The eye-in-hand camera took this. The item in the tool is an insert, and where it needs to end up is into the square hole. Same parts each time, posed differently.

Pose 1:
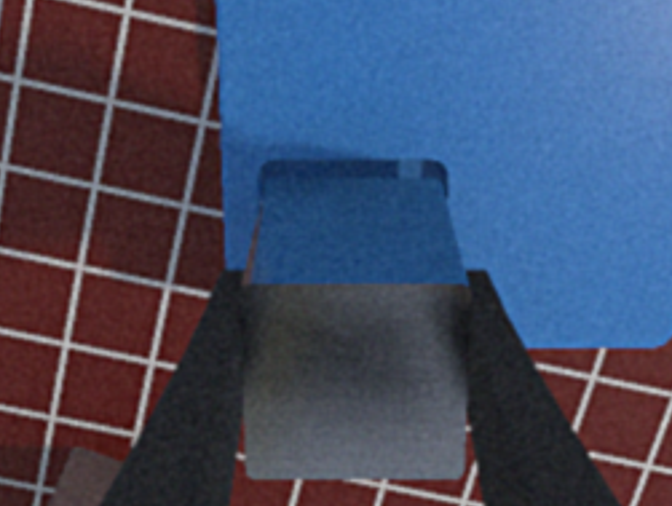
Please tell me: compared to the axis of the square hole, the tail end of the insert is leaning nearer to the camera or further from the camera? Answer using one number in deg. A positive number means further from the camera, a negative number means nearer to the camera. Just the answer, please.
0

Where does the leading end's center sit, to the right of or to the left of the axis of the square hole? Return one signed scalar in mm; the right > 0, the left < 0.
0

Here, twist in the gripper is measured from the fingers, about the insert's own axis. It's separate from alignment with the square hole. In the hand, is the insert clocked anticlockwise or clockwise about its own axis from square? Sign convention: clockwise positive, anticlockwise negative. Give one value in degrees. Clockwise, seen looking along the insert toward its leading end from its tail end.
0

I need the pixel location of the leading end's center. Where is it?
(353, 259)

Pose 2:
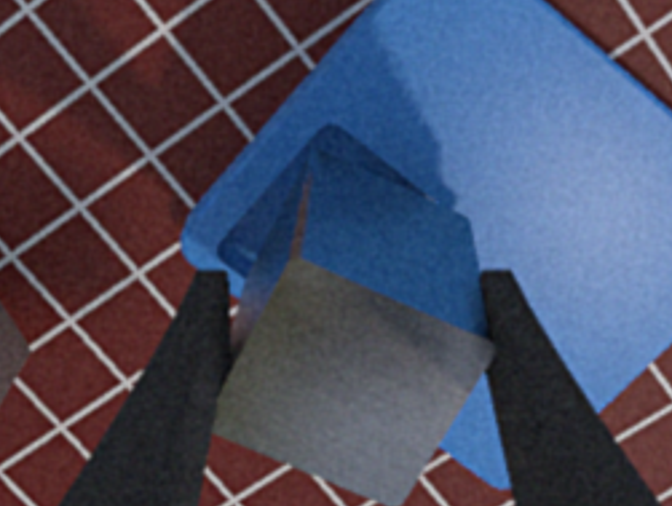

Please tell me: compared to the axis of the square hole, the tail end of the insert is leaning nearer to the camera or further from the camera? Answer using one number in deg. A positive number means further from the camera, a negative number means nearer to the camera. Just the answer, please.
2

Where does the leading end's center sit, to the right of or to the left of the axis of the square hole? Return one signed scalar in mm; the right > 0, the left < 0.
3

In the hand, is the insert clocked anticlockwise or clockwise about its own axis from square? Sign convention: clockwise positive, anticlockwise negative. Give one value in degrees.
25

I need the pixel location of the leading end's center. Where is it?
(355, 255)

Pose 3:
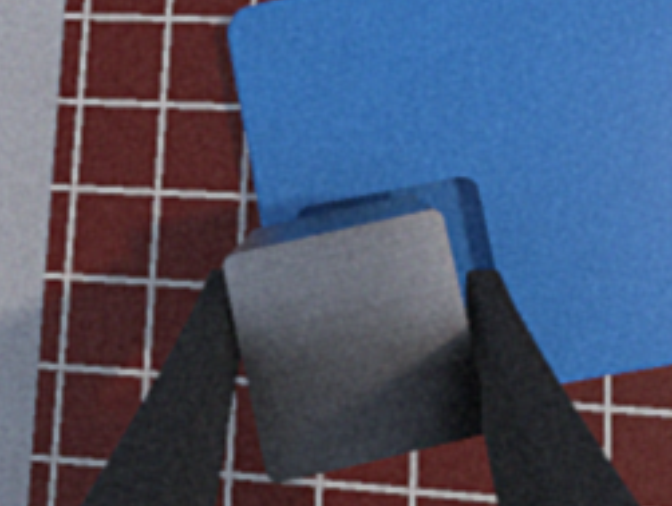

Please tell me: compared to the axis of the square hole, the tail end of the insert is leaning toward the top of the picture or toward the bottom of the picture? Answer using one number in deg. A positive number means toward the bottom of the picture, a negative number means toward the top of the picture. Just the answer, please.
1

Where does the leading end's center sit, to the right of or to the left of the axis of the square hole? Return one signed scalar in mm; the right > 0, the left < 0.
-11

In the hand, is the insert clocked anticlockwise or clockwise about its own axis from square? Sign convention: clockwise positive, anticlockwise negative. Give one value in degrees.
-12

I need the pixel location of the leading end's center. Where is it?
(351, 298)

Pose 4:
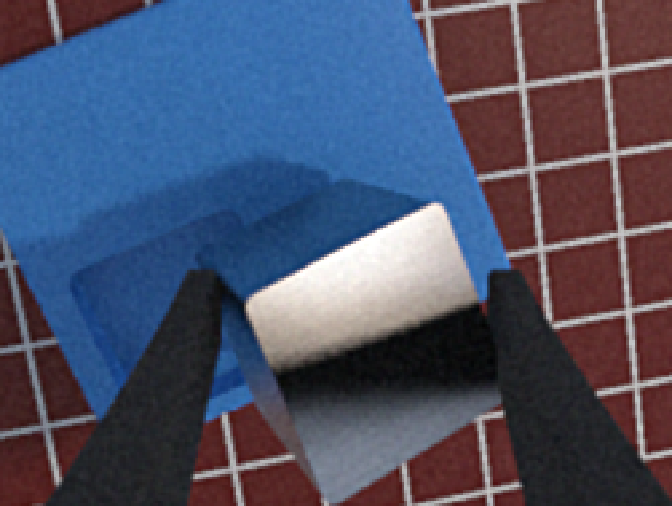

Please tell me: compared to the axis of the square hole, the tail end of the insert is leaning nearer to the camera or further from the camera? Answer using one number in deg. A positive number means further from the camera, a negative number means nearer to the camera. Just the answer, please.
-10

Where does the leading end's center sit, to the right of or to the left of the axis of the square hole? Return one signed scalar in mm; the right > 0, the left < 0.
27

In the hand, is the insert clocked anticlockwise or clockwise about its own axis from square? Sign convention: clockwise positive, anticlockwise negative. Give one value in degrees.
-22

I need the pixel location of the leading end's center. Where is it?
(306, 292)

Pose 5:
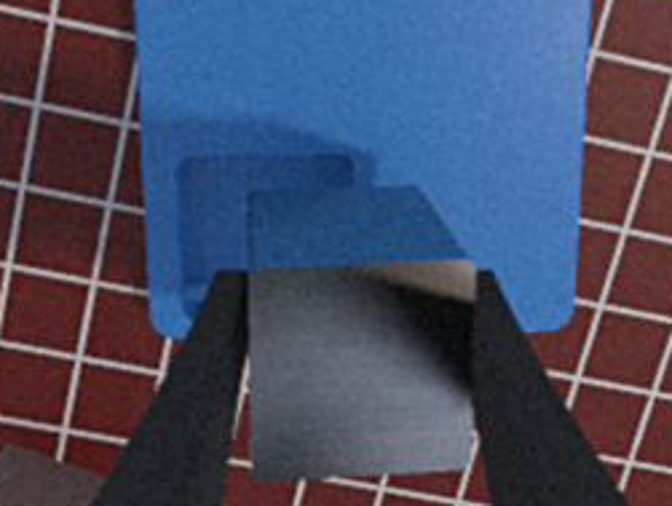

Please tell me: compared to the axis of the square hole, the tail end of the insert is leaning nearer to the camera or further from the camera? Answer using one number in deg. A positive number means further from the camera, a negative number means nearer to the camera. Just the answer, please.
-5

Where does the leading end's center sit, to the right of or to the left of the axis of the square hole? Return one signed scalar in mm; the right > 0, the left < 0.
16

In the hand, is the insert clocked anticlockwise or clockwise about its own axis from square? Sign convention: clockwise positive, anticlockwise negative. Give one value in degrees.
0

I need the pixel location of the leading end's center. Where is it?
(335, 272)

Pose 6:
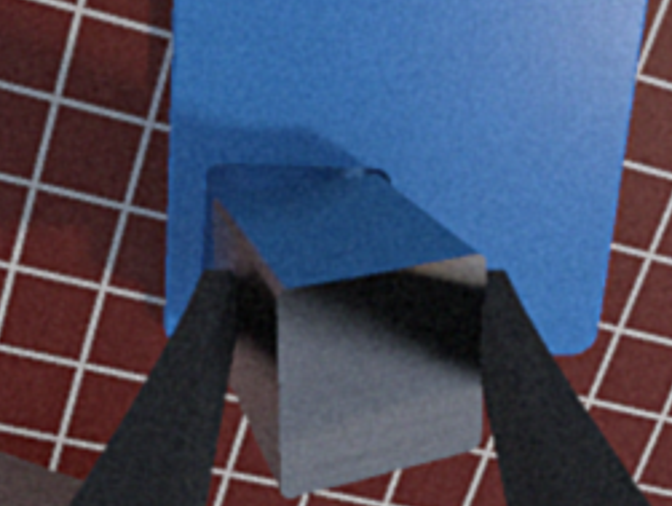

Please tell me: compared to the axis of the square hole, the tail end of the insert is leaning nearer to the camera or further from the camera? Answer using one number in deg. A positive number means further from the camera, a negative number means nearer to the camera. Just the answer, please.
-1

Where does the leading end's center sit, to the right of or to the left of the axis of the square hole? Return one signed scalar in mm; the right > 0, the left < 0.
1

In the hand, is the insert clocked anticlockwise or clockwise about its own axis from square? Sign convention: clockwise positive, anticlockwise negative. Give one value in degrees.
0

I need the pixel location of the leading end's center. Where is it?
(301, 268)

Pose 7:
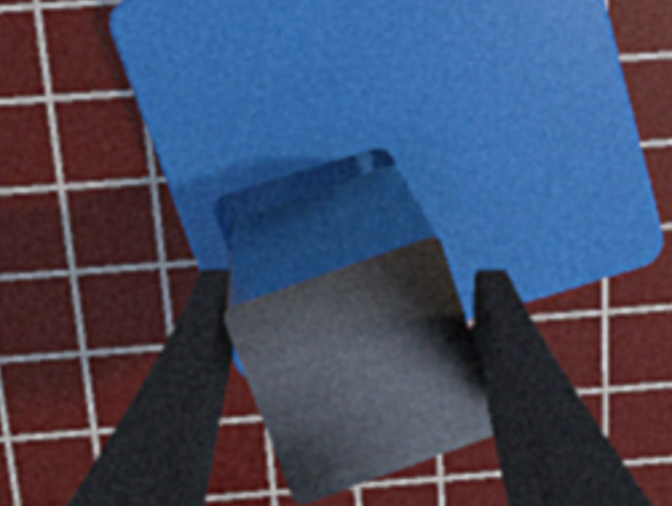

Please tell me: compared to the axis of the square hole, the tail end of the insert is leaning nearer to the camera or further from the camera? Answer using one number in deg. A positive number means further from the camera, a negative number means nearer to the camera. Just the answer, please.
-3

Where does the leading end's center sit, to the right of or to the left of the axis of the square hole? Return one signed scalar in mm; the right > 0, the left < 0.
3

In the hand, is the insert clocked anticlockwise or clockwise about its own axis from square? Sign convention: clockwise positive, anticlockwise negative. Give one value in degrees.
-18

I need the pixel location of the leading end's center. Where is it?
(341, 271)

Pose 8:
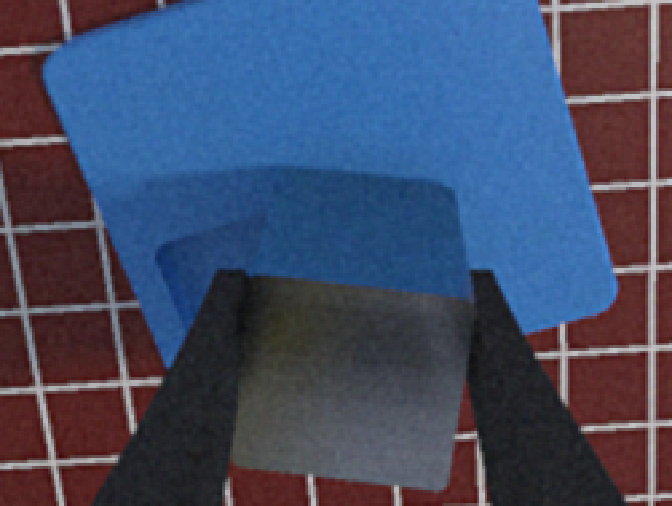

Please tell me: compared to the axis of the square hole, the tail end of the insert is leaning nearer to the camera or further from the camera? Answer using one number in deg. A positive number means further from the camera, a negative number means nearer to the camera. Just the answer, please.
1

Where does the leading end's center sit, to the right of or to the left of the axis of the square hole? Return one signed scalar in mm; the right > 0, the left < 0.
19

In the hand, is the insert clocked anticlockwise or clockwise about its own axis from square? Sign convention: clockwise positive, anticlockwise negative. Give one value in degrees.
6

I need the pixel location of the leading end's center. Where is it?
(358, 257)
